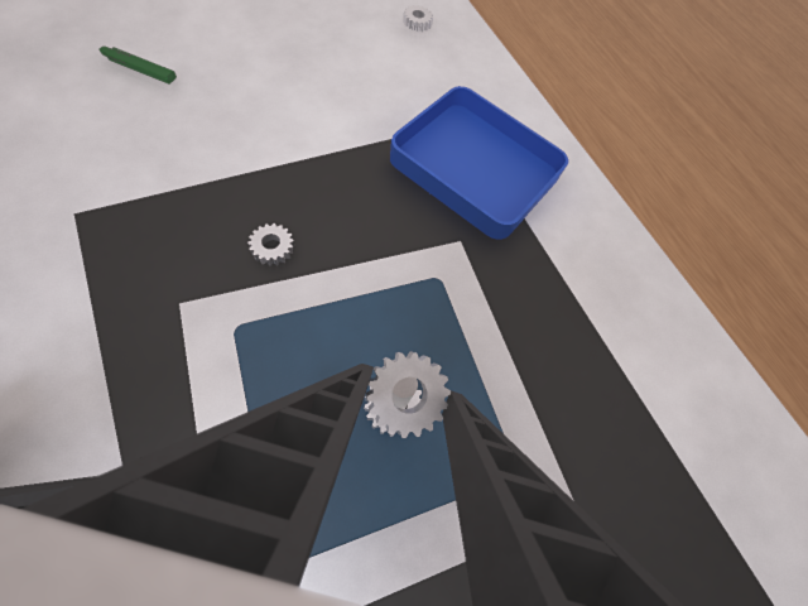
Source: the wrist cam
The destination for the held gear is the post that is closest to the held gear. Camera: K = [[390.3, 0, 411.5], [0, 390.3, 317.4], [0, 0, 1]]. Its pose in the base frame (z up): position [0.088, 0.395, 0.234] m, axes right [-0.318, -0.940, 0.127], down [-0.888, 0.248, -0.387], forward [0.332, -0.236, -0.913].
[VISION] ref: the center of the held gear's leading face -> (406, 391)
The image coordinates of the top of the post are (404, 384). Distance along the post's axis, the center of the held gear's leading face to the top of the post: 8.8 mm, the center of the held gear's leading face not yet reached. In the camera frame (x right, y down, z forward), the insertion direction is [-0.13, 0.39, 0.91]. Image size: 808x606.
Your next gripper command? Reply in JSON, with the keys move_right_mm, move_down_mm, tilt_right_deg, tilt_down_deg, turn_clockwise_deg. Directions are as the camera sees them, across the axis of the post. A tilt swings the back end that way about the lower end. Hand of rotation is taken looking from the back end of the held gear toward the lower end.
{"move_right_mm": 0.3, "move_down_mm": -4.8, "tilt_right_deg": -4, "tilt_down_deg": -21, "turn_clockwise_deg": 0}
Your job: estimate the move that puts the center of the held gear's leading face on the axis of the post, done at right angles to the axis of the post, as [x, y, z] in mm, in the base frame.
[4.5, -1.8, 0.0]
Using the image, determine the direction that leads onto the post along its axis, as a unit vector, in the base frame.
[0.00, 0.00, -1.00]
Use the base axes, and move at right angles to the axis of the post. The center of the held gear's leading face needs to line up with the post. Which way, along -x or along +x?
+x
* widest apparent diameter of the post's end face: 27 px
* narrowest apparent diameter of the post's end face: 27 px
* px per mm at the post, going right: 2.6
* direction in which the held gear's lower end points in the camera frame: [-0.18, 0.03, 0.98]
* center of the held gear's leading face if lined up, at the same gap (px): (406, 378)
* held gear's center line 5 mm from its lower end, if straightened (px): (407, 388)
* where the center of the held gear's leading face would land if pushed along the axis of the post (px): (403, 396)
